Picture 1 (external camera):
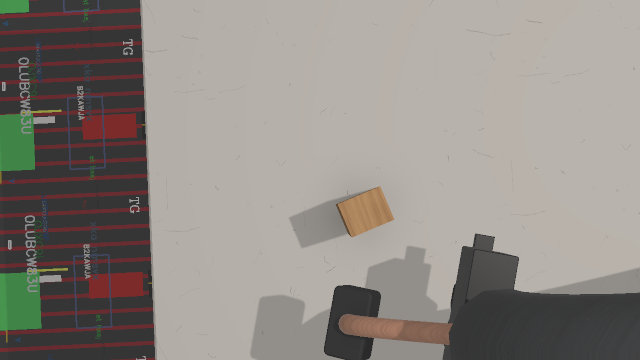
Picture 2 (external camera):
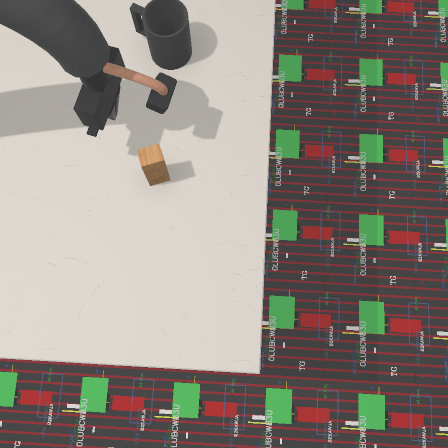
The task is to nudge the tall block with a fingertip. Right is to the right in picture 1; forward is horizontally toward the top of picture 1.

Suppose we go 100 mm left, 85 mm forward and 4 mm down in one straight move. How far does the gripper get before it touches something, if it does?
About 70 mm
